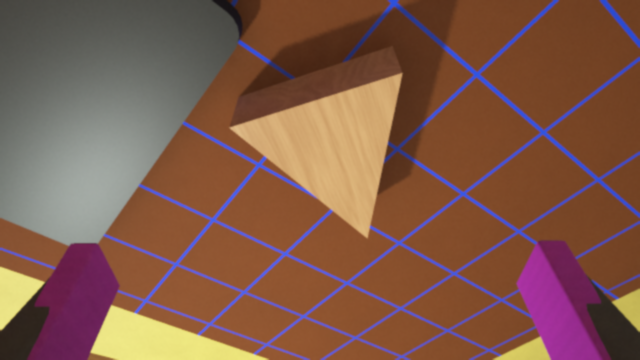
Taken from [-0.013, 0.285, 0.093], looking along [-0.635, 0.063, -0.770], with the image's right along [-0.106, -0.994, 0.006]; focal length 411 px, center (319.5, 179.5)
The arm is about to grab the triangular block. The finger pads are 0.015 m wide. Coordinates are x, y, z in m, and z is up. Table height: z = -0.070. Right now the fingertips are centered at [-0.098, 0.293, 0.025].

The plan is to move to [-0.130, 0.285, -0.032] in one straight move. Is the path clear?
Yes.

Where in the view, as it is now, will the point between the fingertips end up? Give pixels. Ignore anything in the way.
[345, 202]

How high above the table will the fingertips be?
0.038 m

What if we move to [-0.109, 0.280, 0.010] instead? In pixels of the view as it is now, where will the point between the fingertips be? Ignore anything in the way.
[364, 246]
